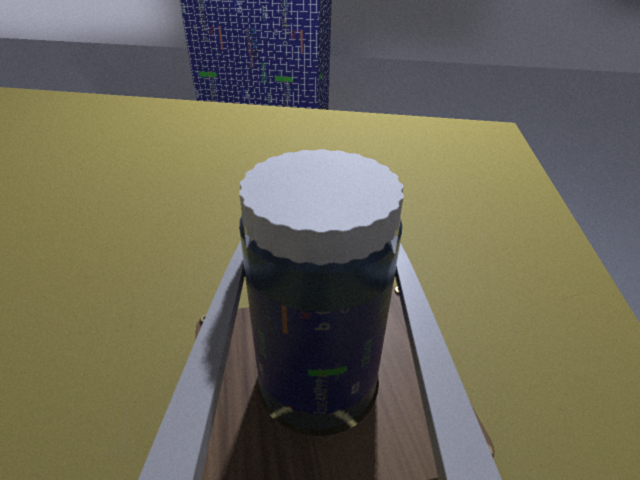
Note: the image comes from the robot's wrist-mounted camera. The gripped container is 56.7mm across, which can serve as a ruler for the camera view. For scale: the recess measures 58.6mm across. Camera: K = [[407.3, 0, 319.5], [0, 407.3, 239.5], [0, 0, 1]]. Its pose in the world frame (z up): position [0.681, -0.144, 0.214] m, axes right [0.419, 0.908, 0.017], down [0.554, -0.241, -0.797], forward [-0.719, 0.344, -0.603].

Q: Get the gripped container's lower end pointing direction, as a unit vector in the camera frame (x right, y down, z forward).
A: [-0.02, 0.80, 0.60]

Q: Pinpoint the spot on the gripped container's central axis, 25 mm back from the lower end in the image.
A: [318, 341]

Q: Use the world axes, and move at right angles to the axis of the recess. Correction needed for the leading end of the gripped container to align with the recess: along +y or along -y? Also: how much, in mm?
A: 0.1 mm -y

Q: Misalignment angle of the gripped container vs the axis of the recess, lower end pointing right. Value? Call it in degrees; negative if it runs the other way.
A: 0

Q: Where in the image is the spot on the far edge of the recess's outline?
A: [319, 329]

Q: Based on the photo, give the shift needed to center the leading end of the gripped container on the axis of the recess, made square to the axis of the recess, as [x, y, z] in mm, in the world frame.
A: [0.9, -0.1, 0.0]

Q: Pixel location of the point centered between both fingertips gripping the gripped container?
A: [320, 239]

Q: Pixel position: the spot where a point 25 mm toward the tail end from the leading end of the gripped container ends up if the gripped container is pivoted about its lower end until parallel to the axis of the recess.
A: [318, 341]

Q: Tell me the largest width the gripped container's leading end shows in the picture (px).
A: 109

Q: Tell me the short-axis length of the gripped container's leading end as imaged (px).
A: 94

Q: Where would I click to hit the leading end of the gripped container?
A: [317, 374]

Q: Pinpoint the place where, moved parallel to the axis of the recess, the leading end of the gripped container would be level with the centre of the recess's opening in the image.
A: [317, 375]

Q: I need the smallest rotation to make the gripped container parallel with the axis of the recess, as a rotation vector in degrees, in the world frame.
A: [0, 0, 0]

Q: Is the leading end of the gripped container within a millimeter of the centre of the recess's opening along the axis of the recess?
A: Yes

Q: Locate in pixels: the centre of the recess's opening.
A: [318, 376]

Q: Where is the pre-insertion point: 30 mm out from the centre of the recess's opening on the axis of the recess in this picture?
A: [319, 335]

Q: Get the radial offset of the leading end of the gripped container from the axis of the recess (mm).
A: 0.9
